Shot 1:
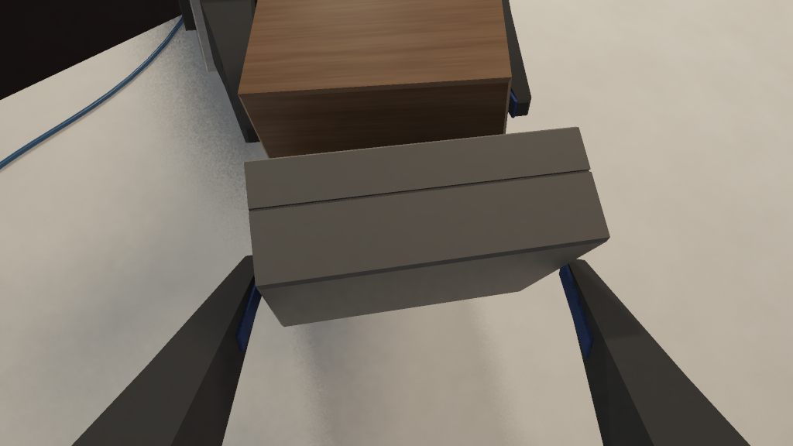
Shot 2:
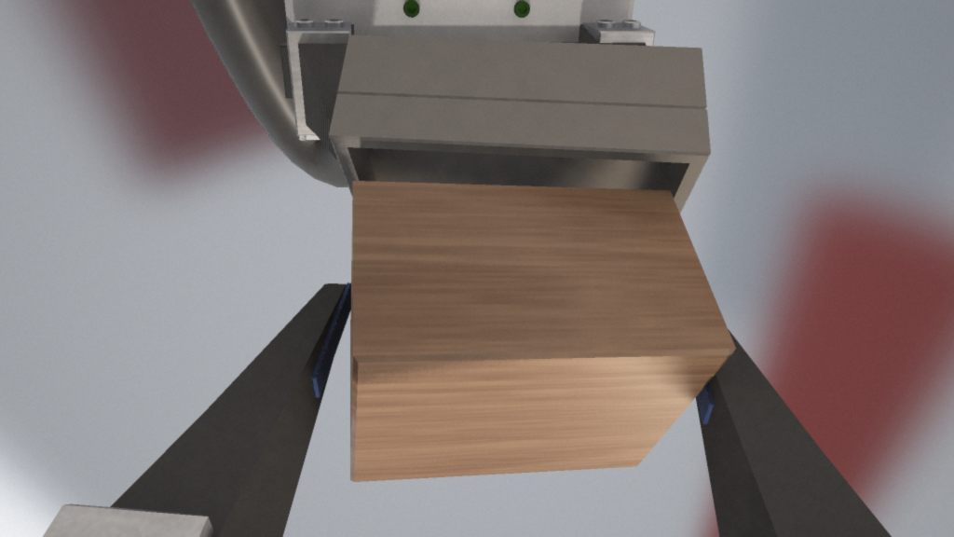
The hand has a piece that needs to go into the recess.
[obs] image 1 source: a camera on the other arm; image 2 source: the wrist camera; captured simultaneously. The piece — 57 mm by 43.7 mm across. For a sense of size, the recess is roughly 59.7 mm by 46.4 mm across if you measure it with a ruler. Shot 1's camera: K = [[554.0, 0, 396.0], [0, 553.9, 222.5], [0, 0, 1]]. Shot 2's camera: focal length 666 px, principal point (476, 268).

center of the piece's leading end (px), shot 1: (383, 154)
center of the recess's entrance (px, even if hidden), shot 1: (402, 190)
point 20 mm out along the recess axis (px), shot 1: (388, 114)
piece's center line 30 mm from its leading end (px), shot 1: (386, 64)
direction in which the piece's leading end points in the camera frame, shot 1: [-0.01, 0.86, -0.51]
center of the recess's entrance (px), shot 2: (513, 220)
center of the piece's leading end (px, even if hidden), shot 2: (496, 262)
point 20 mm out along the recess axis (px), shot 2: (507, 310)
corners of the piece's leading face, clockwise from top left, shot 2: (356, 180), (664, 190), (597, 320), (353, 323)
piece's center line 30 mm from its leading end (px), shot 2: (519, 397)
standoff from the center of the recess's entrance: 9.8 mm
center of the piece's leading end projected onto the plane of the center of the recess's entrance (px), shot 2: (499, 219)
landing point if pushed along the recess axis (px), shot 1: (390, 192)
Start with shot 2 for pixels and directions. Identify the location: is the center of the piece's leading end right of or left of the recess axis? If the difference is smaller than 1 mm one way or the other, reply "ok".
left
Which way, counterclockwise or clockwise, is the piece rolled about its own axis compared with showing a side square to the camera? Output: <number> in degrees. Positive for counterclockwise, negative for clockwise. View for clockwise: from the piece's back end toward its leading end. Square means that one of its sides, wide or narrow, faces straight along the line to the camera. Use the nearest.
-16.4
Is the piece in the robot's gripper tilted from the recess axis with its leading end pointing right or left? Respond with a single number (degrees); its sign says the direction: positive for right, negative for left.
-11.0
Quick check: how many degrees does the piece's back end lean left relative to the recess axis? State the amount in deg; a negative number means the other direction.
-11.0
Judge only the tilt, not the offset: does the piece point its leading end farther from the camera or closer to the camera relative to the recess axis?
farther
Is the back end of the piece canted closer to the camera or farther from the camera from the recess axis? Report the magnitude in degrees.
closer, 13.5°
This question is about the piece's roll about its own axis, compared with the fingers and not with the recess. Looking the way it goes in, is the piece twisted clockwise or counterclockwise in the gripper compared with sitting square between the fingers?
It's twisted clockwise in the gripper.
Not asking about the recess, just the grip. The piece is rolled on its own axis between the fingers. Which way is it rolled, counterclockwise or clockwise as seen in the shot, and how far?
Clockwise, 9.5°
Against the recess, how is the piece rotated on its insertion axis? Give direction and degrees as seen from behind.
Clockwise 10.9°
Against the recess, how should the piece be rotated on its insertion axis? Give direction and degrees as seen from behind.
Anticlockwise 10.9°
